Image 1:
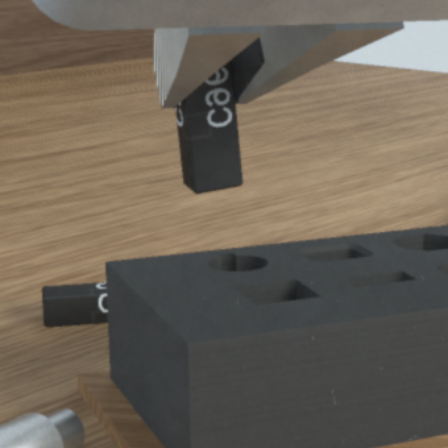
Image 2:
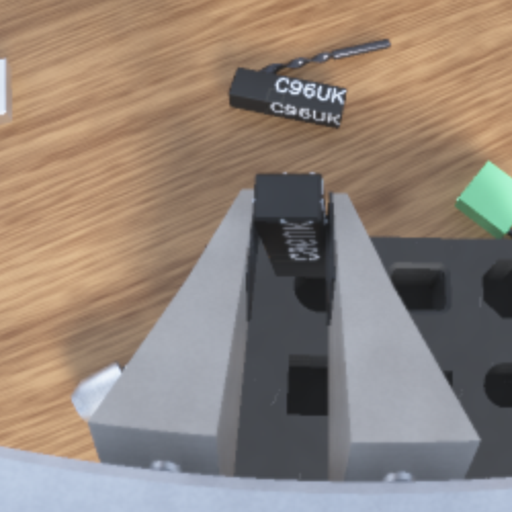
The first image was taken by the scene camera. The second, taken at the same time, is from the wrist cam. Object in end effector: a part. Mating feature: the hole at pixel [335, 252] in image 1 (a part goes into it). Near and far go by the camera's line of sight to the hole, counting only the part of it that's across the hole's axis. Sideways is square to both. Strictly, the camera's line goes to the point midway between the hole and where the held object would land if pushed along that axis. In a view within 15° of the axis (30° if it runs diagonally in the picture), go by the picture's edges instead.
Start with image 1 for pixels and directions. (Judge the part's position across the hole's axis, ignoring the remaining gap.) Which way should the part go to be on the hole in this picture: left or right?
right
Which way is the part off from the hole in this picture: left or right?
left
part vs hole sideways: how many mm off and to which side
39.9 mm, left
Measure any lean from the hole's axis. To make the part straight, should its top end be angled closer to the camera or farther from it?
It should be angled farther from the camera.
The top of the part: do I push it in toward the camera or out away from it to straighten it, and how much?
Out away from the camera, 5.5 degrees
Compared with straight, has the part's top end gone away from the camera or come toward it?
Toward
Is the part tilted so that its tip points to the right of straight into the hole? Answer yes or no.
yes
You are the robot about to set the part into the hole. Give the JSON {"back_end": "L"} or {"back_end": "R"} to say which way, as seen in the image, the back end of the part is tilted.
{"back_end": "L"}
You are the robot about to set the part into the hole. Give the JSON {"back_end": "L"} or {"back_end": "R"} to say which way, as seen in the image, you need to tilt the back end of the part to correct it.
{"back_end": "R"}
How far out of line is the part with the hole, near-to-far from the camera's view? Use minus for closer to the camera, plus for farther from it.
-14.6 mm
